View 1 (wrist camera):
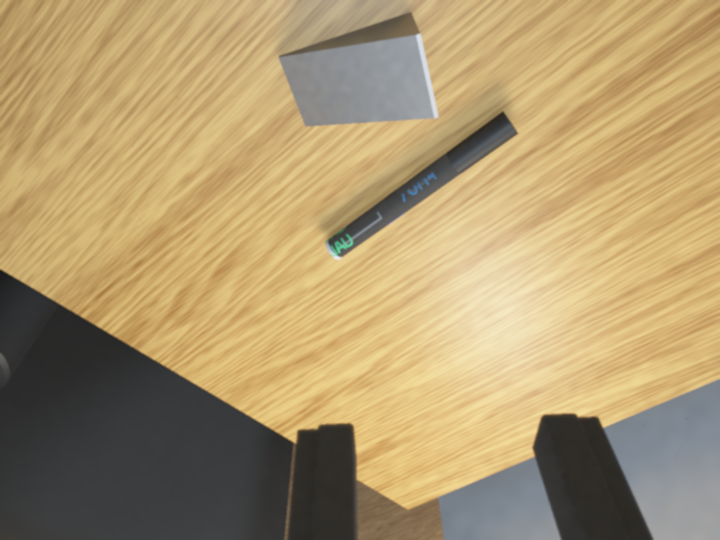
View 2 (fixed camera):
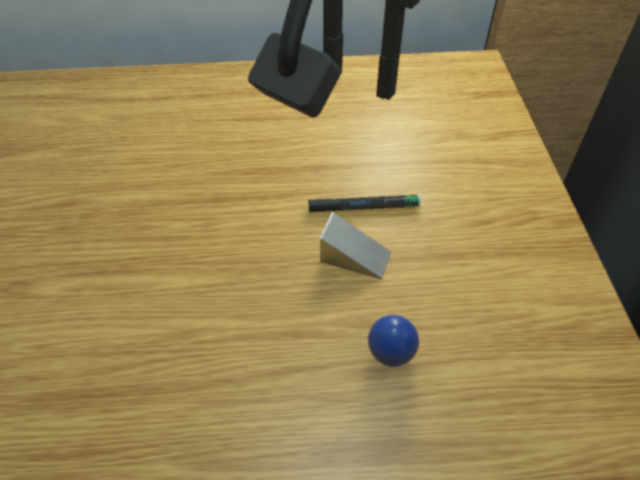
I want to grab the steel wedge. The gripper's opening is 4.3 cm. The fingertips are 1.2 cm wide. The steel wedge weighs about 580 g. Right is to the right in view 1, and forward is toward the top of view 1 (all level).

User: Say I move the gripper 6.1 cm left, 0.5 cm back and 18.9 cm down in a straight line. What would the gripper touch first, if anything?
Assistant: Nothing
